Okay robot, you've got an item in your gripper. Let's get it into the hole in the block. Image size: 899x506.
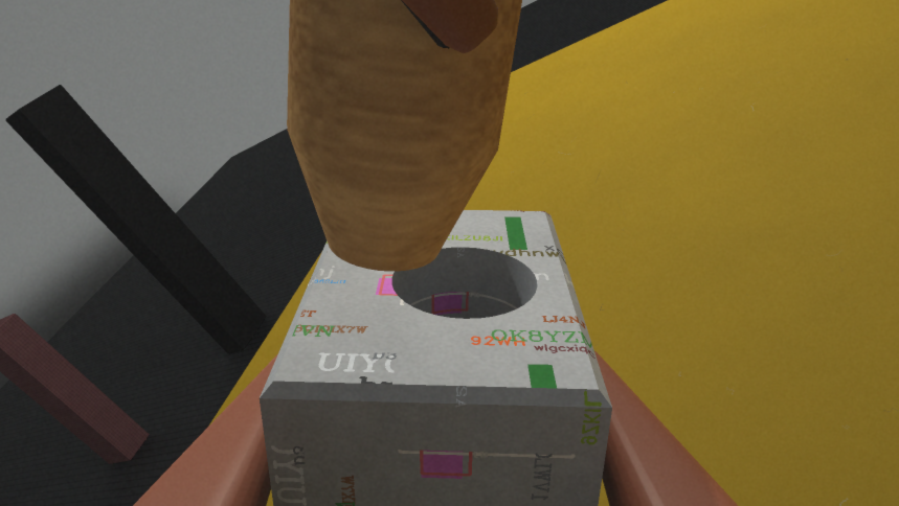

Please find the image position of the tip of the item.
(384, 244)

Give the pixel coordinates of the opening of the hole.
(464, 279)

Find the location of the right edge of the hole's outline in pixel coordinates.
(536, 279)

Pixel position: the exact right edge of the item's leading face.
(438, 250)

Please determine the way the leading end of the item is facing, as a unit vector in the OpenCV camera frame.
[-0.11, 0.91, 0.41]

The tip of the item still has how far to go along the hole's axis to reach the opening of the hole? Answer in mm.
18.3 mm

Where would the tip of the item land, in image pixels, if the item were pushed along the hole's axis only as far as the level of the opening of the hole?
(387, 362)

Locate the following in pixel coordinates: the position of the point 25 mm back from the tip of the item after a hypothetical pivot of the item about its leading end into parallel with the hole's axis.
(377, 43)

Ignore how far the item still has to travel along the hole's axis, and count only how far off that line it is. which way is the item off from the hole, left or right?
left

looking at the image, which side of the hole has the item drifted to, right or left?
left

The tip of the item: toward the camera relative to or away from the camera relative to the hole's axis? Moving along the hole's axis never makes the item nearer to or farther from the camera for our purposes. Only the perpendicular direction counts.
Toward

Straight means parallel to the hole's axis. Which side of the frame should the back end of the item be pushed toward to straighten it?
Left

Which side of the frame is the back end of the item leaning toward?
Right

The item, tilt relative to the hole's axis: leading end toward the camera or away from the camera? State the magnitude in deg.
0°
